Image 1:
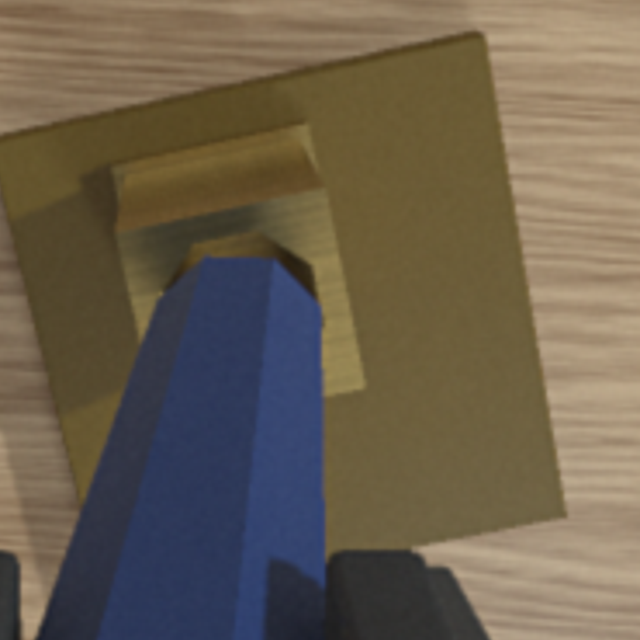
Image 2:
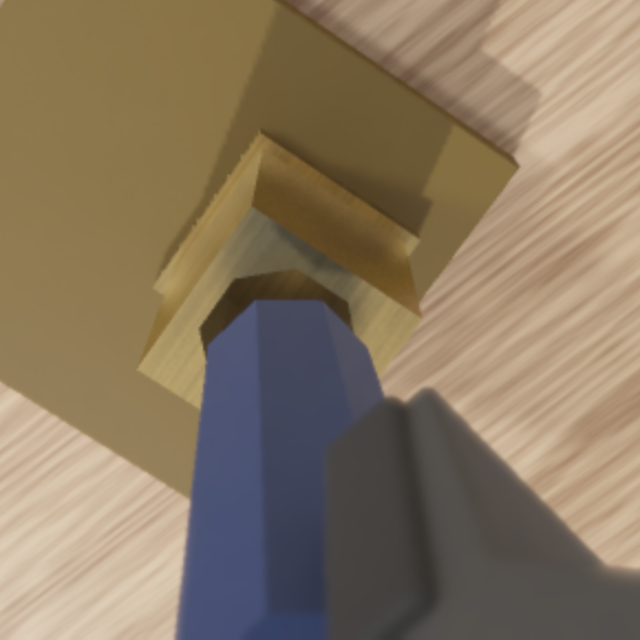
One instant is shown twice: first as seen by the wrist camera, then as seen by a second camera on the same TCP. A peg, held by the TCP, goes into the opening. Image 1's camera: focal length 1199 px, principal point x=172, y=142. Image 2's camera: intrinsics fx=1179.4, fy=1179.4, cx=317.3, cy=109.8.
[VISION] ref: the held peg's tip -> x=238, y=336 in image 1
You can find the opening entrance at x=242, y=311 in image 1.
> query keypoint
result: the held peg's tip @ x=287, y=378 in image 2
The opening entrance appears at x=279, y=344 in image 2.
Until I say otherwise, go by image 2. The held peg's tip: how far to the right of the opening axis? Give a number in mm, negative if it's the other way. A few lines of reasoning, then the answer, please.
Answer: Tip at x=287, y=378, opening at x=279, y=344
Gap along the axis ≈ 12.2 mm
Pushed straight in, it lands at x=289, y=343
Its miss has a component of 10.0 px to the right
Scale that way ≈ 6.93 px/mm
Offset = 10.0 / 6.93 = 1.4 mm
Final answer: 1.4

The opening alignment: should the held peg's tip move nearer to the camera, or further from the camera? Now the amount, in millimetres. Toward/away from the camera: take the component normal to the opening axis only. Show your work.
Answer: Image 2: tip at x=287, y=378, opening at x=279, y=344
Image 1: tip at x=238, y=336, opening at x=242, y=311
Let g be the gap along the axis, d the offset away from image 2's camera, and s the offset to the right in image 2
s ≈ 1.4 mm
In image 2 it looks 4.4 mm out along the axis: 0.38 g + 0.92 d - 0.01 s = 4.4
In image 1 it looks 3.0 mm out along the axis: 0.33 g - 0.51 d - 0.79 s = 3.0
Solving: g = 12.1 mm, d = -0.2 mm
Final answer: Further, 0.2 mm

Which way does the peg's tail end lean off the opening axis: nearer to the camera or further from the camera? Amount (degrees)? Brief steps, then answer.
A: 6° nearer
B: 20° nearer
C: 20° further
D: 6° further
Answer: If it were straight, the peg would be seen about 24° from end-on
It's seen about 18° from end-on
Its tail end leans 24 - 18 = 6° nearer to the camera, so its tip points further from the camera
Final answer: A

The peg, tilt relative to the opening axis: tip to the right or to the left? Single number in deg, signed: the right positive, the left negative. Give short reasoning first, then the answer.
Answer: Tip at x=287, y=378
50 mm back along its center line: x=305, y=549
If it were straight, that would be at x=273, y=603
The difference has a component of 28.1 px to the right
At about 10.84 px/mm, that's 28.1 / 10.84 = 2.6 mm
Its tail end leans asin(2.6 / 50) = 3° that way, so its tip points to the left
Final answer: -3
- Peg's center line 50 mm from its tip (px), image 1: x=203, y=549
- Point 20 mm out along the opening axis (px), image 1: x=251, y=364
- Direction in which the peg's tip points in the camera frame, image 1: [0.12, -0.23, 0.97]
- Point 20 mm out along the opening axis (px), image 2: x=274, y=405
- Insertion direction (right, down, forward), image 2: [0.00, -0.19, 0.98]
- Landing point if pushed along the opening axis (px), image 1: x=233, y=305

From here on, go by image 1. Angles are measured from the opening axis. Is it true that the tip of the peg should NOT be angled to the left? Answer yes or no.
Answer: no

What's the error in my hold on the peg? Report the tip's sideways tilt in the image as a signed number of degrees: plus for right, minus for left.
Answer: 7°

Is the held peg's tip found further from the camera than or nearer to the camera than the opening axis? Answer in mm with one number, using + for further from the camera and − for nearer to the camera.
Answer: -1.0

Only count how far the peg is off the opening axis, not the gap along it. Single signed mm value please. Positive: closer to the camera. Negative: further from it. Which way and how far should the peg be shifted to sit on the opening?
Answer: -1.0
